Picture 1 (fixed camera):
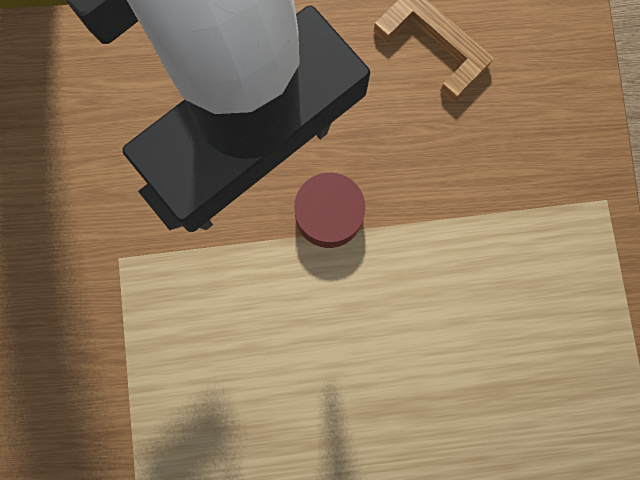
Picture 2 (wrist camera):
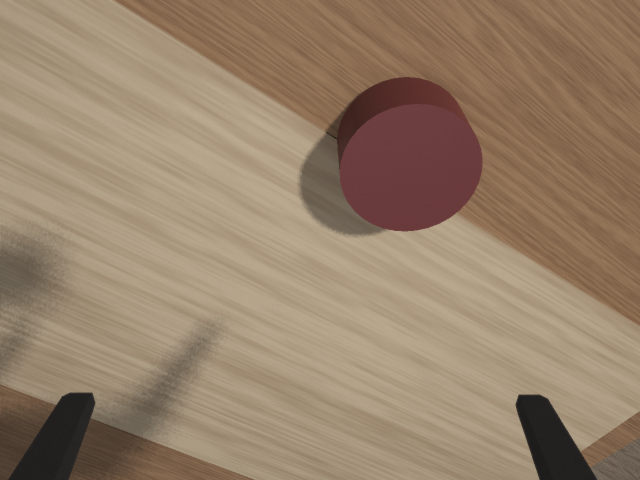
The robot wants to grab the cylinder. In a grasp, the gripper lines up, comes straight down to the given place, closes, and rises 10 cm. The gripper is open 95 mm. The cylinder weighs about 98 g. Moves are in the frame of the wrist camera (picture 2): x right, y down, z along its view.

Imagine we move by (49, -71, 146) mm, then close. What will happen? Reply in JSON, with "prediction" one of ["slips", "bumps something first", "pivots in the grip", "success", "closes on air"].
{"prediction": "success"}

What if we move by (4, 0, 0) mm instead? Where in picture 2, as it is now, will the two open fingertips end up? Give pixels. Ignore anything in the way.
(113, 397) and (536, 399)
